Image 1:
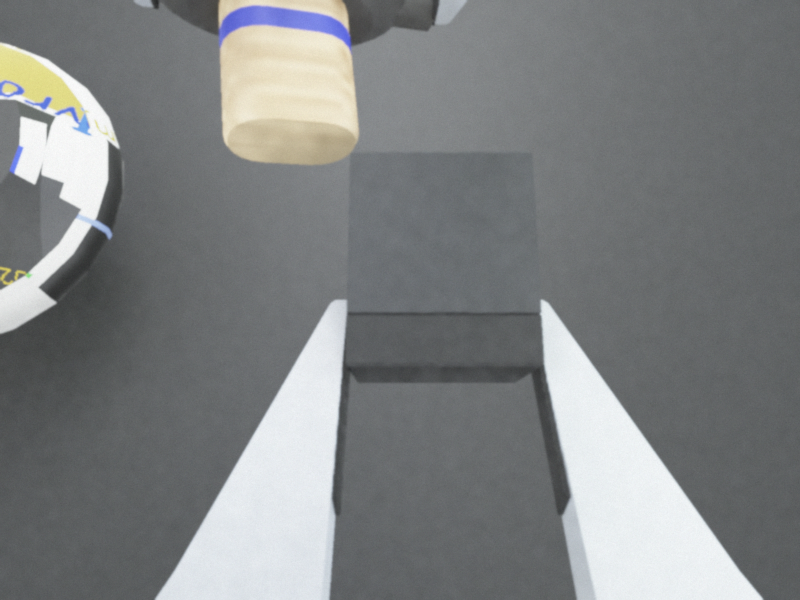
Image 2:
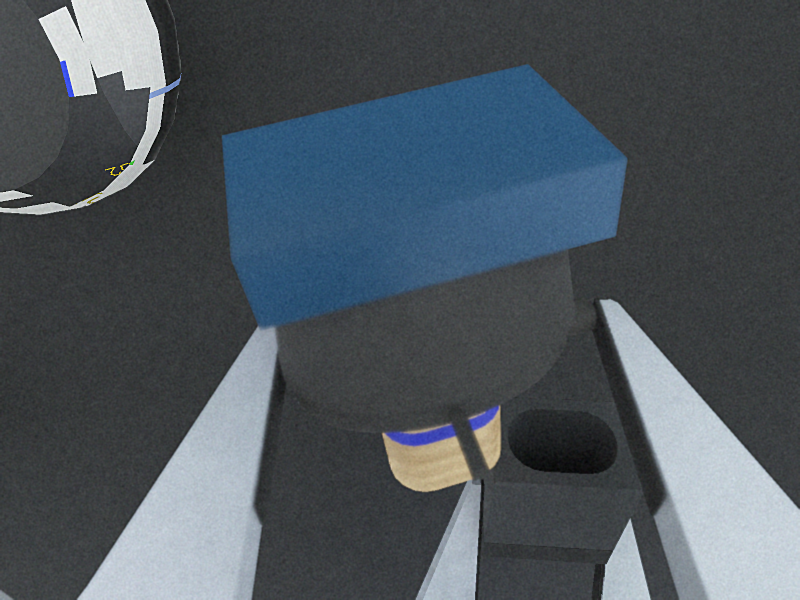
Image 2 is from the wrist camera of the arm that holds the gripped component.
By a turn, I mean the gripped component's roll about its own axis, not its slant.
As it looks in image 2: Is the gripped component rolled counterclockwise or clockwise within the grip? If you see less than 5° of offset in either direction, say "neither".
Counterclockwise
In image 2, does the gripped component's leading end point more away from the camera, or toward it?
Away
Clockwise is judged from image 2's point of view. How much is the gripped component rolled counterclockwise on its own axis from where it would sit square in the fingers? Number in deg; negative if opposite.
13
